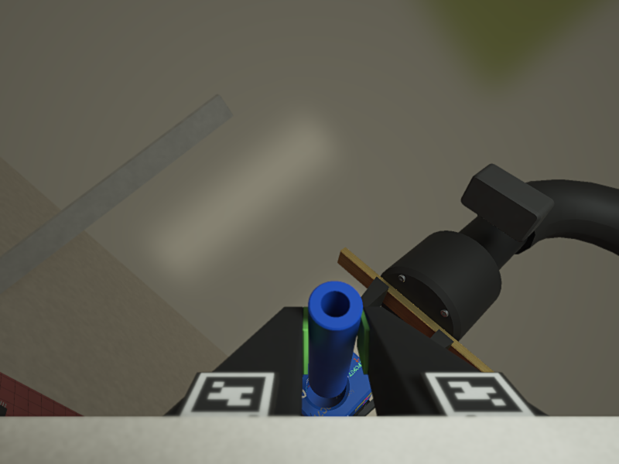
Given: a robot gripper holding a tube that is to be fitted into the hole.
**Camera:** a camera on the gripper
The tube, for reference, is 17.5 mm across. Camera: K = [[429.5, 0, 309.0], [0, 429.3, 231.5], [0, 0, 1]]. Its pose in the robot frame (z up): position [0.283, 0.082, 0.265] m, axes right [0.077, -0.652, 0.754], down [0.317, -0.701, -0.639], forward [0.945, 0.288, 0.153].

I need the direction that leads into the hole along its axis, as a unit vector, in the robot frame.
[0.95, -0.17, -0.25]
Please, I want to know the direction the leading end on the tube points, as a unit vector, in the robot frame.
[0.95, -0.19, -0.26]
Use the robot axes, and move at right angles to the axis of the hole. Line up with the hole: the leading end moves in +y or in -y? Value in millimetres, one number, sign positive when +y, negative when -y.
4.4
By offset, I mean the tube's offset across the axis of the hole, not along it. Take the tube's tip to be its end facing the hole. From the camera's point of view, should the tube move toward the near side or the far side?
Toward the far side.
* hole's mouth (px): (325, 385)
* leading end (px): (327, 378)
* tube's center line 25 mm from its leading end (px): (329, 358)
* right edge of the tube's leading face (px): (346, 380)
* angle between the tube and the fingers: 47°
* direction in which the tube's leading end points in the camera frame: [0.00, 0.60, 0.80]
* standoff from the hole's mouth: 33.6 mm
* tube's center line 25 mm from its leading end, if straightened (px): (329, 359)
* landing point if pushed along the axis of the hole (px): (325, 397)
